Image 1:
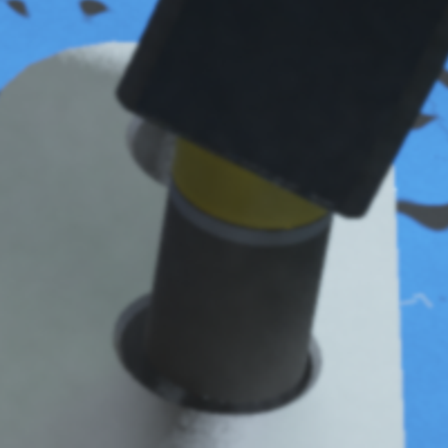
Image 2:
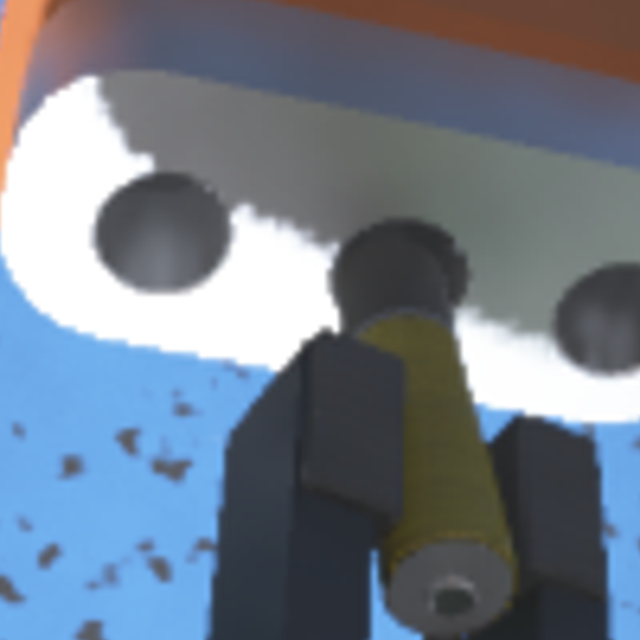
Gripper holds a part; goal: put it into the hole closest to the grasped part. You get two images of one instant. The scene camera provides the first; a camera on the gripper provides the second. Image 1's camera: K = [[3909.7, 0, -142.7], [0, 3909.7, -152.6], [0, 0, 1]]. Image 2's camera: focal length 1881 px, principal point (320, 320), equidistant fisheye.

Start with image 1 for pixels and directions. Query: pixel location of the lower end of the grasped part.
(223, 355)

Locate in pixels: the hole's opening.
(217, 348)

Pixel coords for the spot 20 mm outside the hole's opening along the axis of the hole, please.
(259, 93)

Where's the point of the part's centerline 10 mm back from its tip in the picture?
(246, 229)

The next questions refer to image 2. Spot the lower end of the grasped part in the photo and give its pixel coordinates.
(387, 283)

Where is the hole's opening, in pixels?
(397, 280)

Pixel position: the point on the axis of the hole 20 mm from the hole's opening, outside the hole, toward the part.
(423, 400)

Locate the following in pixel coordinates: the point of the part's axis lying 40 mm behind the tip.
(443, 555)

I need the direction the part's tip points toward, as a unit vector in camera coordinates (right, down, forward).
[-0.08, -0.54, 0.84]

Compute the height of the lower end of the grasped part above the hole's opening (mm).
0.2 mm

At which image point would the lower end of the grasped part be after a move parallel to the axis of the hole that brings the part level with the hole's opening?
(387, 282)

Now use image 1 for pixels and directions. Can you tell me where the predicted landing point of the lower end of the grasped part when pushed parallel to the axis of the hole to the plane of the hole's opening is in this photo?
(223, 357)

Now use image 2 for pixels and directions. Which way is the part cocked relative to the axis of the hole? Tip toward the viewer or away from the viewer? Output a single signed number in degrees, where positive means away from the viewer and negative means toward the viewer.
-1
